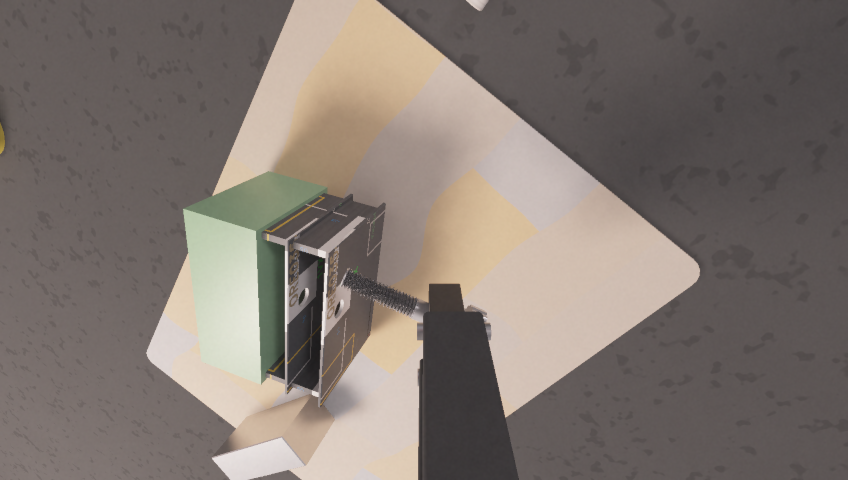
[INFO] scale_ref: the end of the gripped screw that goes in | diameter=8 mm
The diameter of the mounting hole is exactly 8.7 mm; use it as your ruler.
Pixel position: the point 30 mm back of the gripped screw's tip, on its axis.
[420, 310]

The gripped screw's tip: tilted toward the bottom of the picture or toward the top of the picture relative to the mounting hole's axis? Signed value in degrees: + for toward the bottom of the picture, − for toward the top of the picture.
-5

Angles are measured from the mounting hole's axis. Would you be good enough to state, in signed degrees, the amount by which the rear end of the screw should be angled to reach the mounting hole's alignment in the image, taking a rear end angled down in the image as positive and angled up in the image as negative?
-5°

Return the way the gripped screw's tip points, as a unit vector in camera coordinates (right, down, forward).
[-0.91, -0.41, -0.09]

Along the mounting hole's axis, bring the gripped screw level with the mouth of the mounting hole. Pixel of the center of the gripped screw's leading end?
[314, 267]

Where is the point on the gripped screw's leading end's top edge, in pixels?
[348, 267]

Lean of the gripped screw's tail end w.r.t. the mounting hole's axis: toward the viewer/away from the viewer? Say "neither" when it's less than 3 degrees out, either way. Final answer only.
away

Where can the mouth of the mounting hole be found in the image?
[339, 309]

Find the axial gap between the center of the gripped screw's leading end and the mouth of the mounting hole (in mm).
12 mm

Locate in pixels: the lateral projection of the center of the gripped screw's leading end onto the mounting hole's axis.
[363, 317]

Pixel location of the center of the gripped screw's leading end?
[343, 277]

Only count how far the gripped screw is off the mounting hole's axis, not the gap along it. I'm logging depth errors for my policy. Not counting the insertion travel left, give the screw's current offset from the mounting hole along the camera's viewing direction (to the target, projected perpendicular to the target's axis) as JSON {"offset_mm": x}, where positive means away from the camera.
{"offset_mm": -40}

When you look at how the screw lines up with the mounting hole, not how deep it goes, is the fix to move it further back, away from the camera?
Yes
